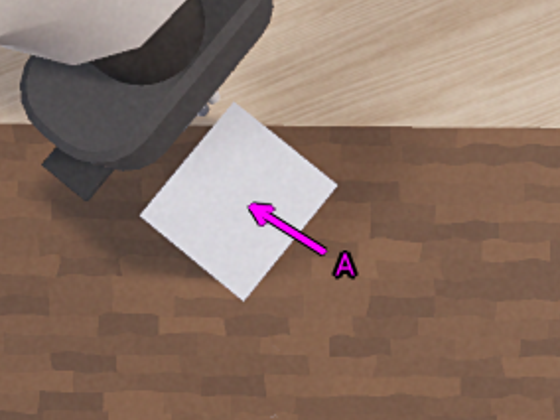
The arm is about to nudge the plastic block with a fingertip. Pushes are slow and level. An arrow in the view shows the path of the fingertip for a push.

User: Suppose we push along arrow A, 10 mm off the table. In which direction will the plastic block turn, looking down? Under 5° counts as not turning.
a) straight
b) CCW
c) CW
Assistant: a
